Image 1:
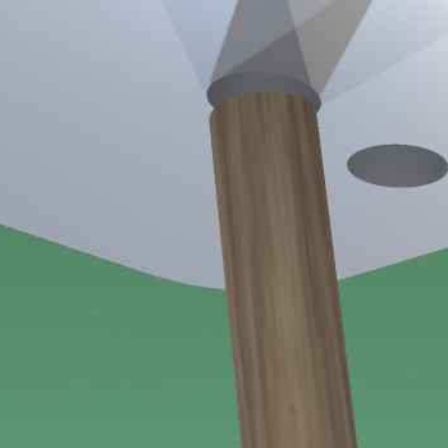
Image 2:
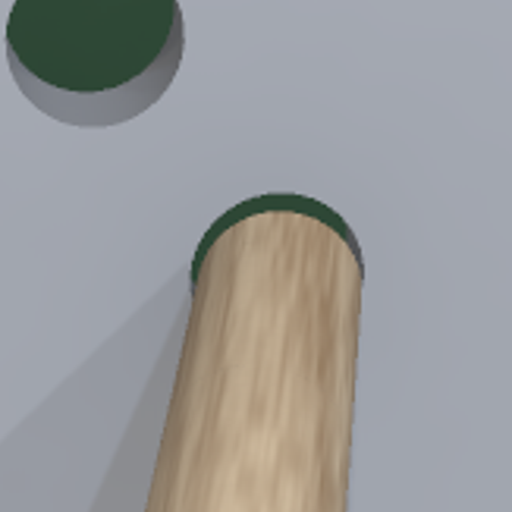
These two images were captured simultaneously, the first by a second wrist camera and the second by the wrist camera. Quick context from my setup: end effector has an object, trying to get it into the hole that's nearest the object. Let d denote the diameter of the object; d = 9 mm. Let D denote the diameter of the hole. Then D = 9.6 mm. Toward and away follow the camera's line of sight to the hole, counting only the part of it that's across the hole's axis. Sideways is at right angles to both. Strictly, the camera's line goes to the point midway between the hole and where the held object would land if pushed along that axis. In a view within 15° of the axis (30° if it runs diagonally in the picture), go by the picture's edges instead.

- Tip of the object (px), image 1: (263, 117)
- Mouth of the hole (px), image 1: (264, 99)
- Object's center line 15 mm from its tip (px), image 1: (281, 283)
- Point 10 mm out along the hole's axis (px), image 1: (258, 209)
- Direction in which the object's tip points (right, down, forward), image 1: [-0.14, -0.95, 0.26]
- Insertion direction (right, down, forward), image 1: [0.00, -0.96, 0.28]
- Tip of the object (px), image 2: (279, 291)
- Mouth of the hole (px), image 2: (276, 277)
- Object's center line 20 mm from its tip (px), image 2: (260, 413)
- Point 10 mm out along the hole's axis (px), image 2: (296, 336)
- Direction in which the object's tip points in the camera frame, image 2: [0.17, -0.43, 0.89]
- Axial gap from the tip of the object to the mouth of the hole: 1.8 mm
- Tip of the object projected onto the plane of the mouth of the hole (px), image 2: (275, 281)
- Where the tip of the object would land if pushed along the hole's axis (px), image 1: (264, 98)
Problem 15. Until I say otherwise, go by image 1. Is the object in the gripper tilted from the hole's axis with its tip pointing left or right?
Left
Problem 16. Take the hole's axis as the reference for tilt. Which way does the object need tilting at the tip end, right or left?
Right
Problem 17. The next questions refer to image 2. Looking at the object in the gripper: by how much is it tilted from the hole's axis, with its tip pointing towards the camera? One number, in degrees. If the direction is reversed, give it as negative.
-3.4
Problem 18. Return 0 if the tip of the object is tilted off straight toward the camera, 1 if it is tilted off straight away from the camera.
1
